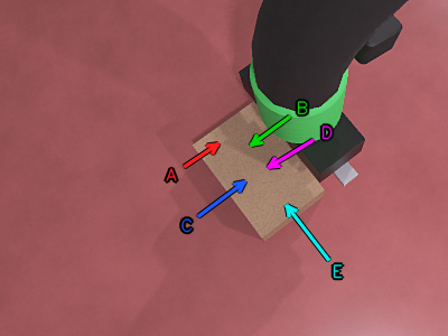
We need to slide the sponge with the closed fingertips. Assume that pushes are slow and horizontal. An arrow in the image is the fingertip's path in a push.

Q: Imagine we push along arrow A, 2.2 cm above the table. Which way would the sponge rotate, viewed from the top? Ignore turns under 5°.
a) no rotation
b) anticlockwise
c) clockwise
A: c

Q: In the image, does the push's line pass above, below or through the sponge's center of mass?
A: Above it

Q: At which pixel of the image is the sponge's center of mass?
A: (259, 171)

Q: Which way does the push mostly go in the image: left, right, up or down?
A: right

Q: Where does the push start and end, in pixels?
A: From (184, 166) to (217, 144)
